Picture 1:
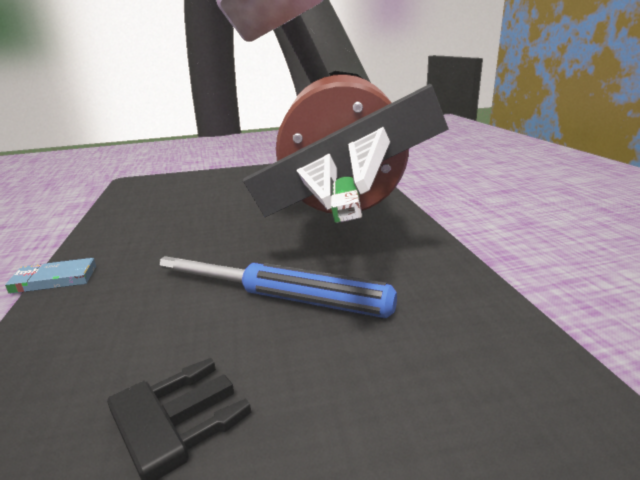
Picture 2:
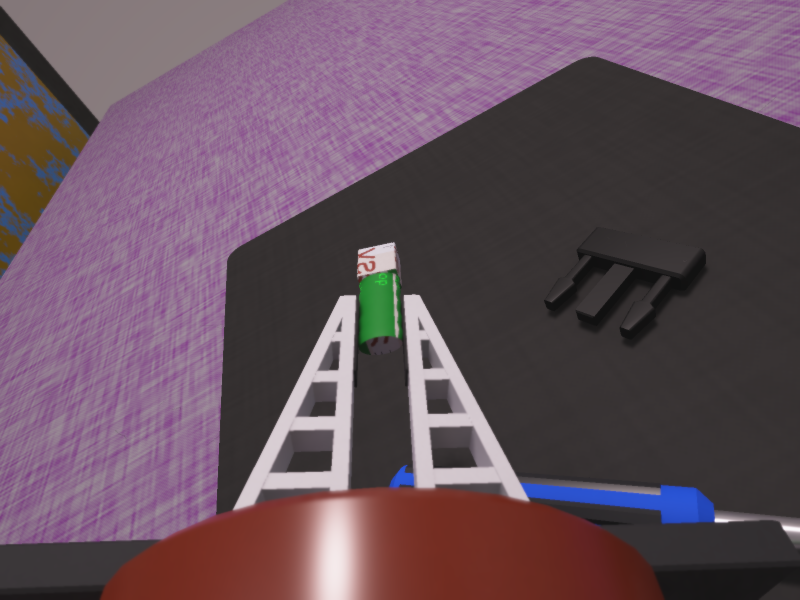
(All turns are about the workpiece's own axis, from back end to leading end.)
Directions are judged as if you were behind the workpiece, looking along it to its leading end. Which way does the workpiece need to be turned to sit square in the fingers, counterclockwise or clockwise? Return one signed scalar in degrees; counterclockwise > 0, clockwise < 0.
-14

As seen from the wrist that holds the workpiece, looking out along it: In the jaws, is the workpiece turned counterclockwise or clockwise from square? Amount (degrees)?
counterclockwise, 14 degrees

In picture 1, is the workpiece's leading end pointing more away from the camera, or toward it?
toward
